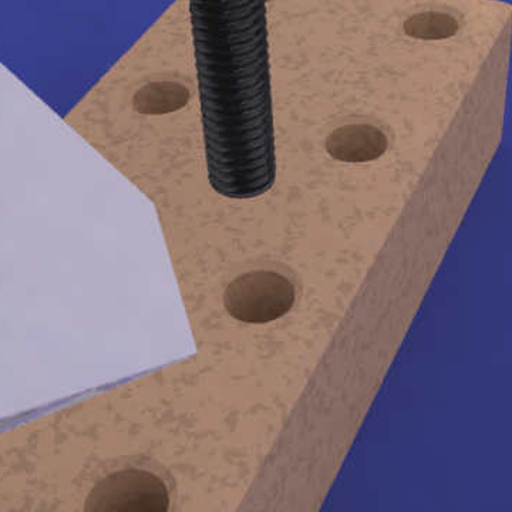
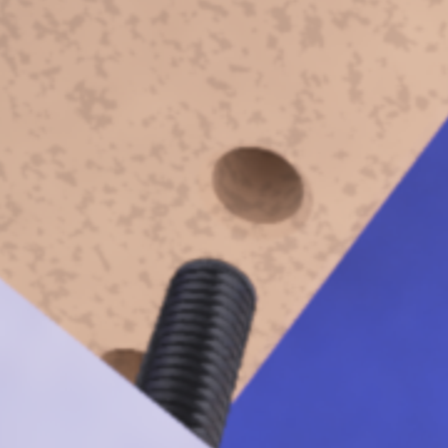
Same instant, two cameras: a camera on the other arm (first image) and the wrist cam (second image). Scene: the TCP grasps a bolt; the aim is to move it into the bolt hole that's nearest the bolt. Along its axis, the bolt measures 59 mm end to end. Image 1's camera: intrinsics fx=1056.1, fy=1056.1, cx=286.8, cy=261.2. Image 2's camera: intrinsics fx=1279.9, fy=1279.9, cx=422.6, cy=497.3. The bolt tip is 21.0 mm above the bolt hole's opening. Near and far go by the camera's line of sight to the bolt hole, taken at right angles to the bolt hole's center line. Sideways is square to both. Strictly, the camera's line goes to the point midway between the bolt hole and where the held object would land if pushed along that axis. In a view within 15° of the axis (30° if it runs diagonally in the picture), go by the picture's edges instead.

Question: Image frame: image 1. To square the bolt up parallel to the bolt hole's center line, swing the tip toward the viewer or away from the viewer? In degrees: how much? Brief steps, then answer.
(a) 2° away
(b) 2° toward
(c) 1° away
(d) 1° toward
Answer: Tip at (242, 178)
20 mm back along its center line: (232, 59)
If it were straight, that would be at (228, 62)
The difference has a component of 2.7 px away from the viewer
At about 4.29 px/mm, that's 2.7 / 4.29 = 0.6 mm
Its rear end leans asin(0.6 / 20) = 2° that way, so its tip points toward the viewer
Answer: a
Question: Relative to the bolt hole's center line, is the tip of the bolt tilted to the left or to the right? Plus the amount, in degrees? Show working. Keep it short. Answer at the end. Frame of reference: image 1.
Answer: Tip at (242, 178)
20 mm back along its center line: (232, 59)
If it were straight, that would be at (228, 62)
The difference has a component of 4.0 px to the right
At about 7.61 px/mm, that's 4.0 / 7.61 = 0.5 mm
Its rear end leans asin(0.5 / 20) = 1° that way, so its tip points to the left
Answer: Left, 1°
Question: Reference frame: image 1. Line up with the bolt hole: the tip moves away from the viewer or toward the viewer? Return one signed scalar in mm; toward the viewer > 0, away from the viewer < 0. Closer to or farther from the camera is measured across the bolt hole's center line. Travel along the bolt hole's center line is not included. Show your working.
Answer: Image 1: tip at (242, 178), bolt hole at (258, 290)
Image 2: tip at (214, 291), bolt hole at (255, 193)
Let g be the gap along the axis, d the offset away from image 1's camera, and s the offset to the right in image 1
s ≈ -0.3 mm
In image 1 it looks 16.2 mm out along the axis: 0.7 g + 0.72 d = 16.2
In image 2 it looks 11.5 mm out along the axis: 0.63 g - 0.74 d - 0.25 s = 11.5
Solving: g = 20.8 mm, d = 2.3 mm
Answer: 2.3
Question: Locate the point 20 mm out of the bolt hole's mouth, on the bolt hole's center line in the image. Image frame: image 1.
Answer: (246, 194)
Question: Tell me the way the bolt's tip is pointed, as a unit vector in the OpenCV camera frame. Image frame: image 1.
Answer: [0.04, 0.73, 0.68]
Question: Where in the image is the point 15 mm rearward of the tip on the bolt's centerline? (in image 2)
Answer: (186, 384)
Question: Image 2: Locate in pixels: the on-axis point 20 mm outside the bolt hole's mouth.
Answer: (221, 301)
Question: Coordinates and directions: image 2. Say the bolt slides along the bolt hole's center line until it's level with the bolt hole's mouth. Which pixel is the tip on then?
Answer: (251, 177)
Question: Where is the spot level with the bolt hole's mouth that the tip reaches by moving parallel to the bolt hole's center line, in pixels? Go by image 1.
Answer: (255, 280)
